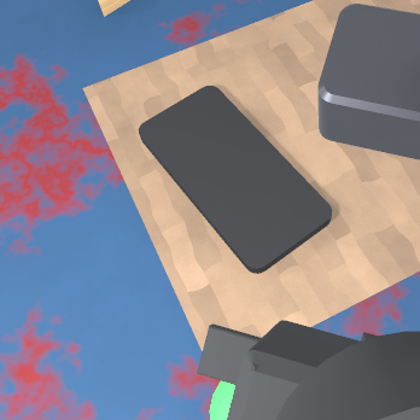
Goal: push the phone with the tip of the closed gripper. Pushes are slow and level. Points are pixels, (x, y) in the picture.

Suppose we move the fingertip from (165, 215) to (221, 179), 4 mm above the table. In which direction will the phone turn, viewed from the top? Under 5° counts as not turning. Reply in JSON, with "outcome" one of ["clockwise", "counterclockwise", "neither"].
{"outcome": "neither"}
